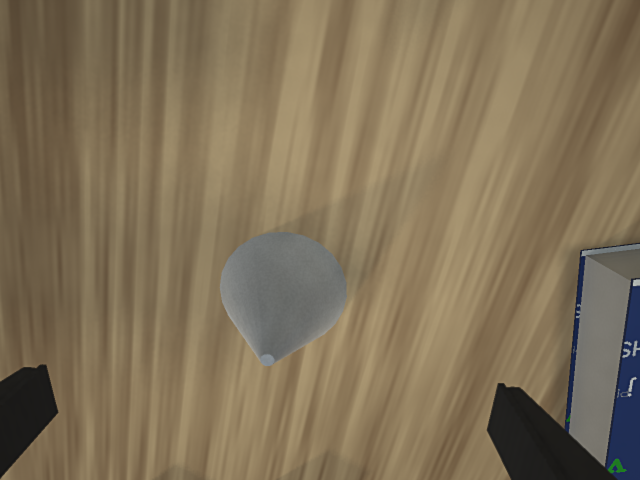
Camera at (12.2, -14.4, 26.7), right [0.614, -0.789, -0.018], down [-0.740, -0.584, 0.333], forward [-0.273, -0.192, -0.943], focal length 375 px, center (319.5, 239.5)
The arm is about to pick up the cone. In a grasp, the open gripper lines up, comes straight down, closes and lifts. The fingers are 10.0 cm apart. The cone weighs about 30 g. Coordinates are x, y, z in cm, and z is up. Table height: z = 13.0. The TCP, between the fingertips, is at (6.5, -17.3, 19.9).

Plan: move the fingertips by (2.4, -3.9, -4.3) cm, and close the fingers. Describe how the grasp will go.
A finger hits the cone on the way in.
